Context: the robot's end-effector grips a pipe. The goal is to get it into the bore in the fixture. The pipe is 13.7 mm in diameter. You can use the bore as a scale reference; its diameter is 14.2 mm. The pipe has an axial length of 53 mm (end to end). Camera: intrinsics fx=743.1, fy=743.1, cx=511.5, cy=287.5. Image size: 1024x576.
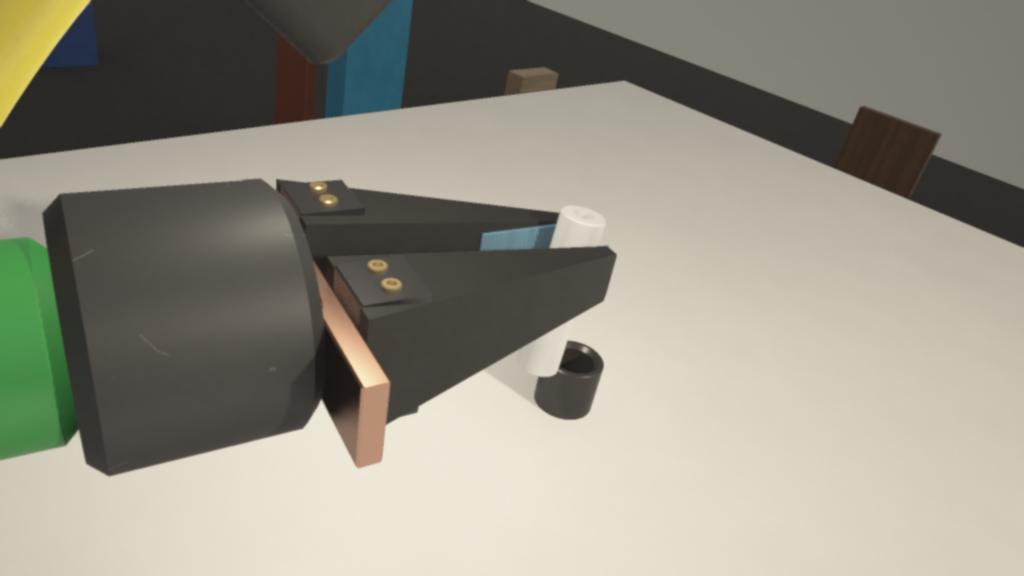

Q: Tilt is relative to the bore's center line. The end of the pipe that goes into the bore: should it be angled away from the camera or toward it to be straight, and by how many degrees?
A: Away from the camera, 5°
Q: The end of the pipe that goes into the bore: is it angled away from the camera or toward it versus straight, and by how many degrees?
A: Toward the camera, 5°
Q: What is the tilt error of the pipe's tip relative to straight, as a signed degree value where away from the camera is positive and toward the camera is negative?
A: -5°
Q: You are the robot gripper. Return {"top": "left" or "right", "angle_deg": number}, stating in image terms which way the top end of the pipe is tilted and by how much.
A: {"top": "right", "angle_deg": 2}
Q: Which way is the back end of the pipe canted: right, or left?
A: It's canted right.
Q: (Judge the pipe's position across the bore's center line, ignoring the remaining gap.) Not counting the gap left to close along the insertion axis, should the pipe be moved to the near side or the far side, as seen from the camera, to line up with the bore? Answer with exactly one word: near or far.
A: far
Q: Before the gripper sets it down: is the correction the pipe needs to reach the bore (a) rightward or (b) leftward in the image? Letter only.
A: a
